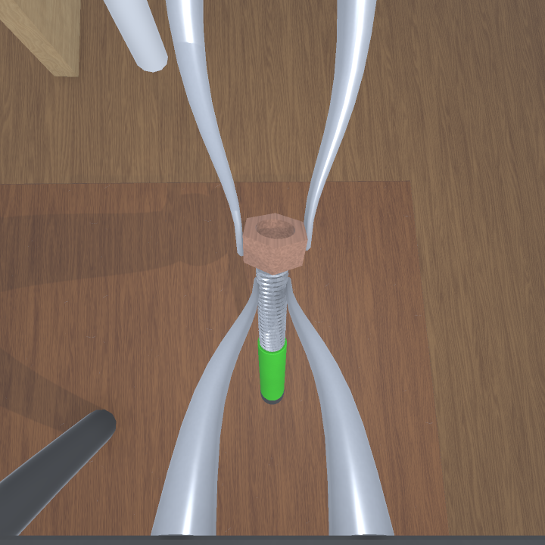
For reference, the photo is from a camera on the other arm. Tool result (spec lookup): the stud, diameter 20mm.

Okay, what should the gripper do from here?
Swing the held hex nut's tail end 4 degrees left and 8 degrees away from the camera, pivoting on its leading end. Move the held hex nut 0.5 mm left and 3.2 mm toward the camera. Then push it straight on.
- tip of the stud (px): (272, 266)
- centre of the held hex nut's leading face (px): (273, 254)
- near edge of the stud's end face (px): (272, 275)
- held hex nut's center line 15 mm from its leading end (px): (275, 231)
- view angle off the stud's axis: 59 degrees
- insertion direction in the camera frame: [0.00, 0.84, 0.54]
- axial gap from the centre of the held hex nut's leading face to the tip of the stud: 6.4 mm
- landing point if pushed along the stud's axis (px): (273, 264)
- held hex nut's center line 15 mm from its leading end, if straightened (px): (273, 229)
